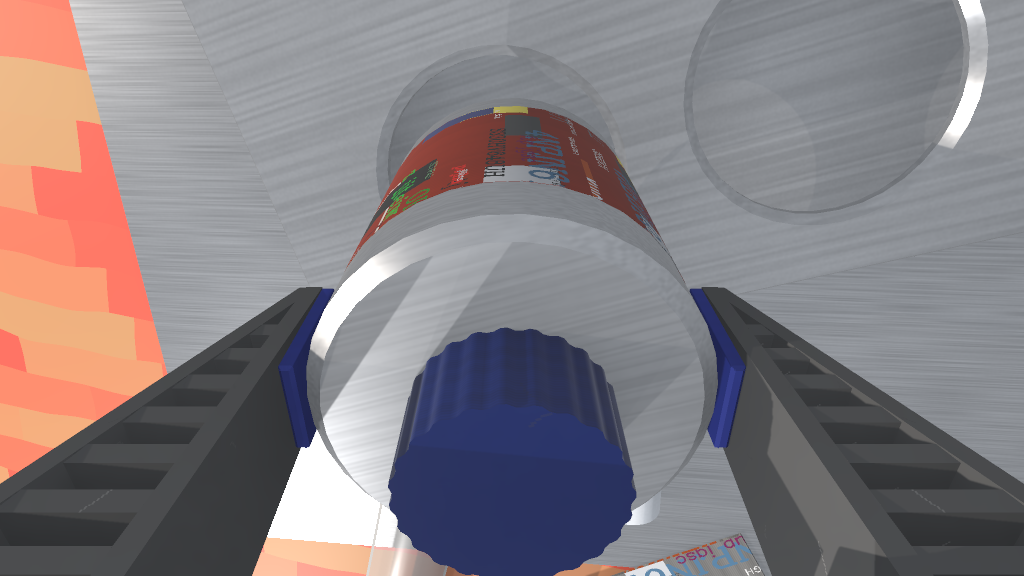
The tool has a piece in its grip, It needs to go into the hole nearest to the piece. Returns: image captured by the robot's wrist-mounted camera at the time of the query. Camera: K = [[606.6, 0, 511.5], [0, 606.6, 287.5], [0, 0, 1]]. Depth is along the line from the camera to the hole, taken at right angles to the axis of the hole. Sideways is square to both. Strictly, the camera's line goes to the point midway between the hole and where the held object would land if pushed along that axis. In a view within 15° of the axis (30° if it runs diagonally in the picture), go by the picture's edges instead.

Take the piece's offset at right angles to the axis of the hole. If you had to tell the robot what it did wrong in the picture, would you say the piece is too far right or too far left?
I'd say it's too far right.

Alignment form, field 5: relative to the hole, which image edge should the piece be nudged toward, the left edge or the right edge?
Left edge

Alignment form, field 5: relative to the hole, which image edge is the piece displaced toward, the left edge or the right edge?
Right edge

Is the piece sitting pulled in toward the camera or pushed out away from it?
Pushed out away from the camera, 1.1 mm.

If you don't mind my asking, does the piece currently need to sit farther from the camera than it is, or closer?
closer

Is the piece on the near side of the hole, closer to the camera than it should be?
No

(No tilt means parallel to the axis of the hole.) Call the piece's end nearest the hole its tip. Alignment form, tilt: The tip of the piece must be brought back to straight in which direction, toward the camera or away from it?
The tip must be brought back 3° away from the camera.

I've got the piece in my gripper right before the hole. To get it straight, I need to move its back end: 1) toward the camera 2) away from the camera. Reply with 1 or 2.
1

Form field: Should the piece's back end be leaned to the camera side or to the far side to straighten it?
The back end should be leaned 3° to the camera side.

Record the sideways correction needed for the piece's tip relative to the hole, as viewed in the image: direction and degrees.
Right, 8°
